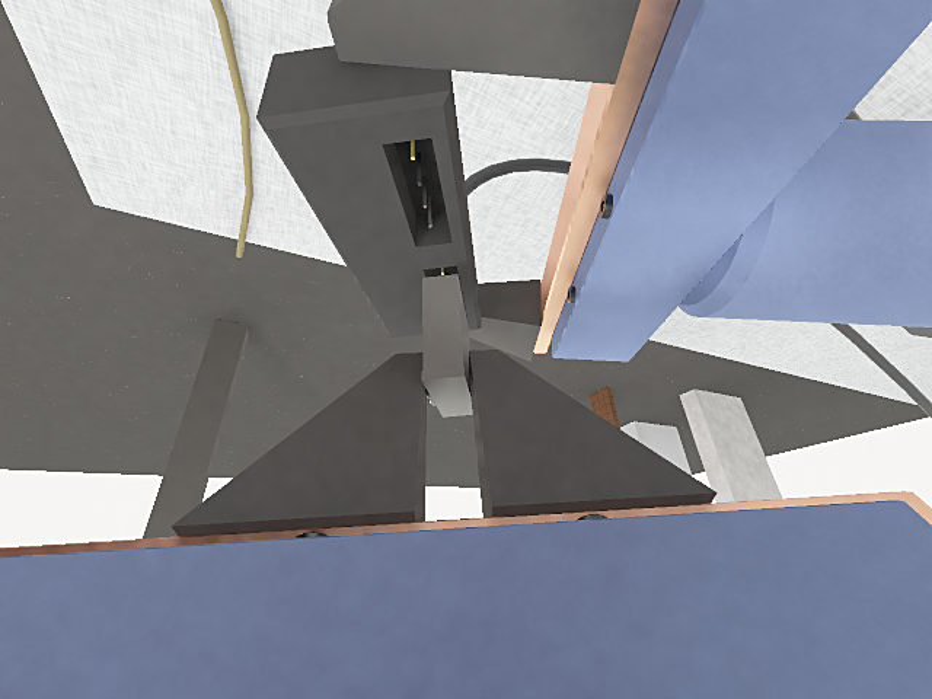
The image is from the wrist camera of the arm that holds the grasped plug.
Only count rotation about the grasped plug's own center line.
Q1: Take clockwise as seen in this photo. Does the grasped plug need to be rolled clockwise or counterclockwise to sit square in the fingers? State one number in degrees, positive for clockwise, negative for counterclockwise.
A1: 7.3
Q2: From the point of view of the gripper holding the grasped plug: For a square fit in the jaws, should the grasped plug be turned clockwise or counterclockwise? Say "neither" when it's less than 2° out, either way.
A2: Clockwise
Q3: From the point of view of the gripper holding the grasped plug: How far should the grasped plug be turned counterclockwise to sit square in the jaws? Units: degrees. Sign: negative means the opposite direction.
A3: -7.3
